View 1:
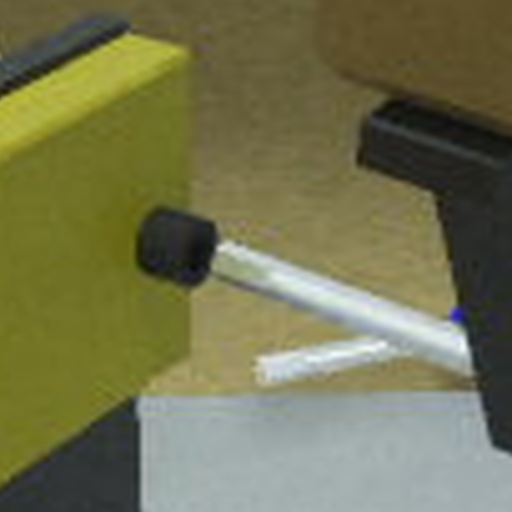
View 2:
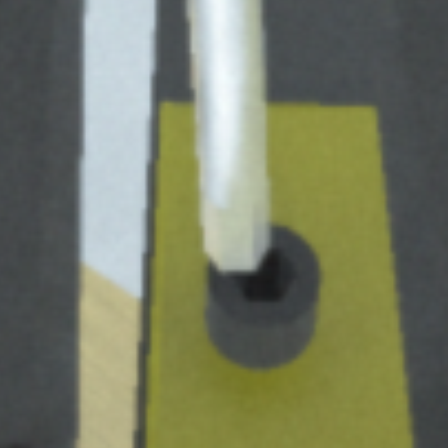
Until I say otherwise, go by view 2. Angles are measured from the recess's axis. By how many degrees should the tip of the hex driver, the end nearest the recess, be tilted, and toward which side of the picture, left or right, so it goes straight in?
3° to the left
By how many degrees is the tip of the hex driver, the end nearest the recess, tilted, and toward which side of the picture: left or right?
3° to the right
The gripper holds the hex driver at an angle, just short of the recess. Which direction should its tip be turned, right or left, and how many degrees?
Left, 3 degrees
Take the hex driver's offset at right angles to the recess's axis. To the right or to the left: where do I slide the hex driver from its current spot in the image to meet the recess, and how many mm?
To the right, 2.6 mm
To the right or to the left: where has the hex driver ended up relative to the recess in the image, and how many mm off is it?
To the left, 2.6 mm
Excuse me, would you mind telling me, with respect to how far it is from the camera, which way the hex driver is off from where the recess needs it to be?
Too far from the camera
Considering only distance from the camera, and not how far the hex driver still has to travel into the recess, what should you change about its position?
Move it closer to the camera
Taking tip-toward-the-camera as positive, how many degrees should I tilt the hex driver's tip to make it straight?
-5 degrees
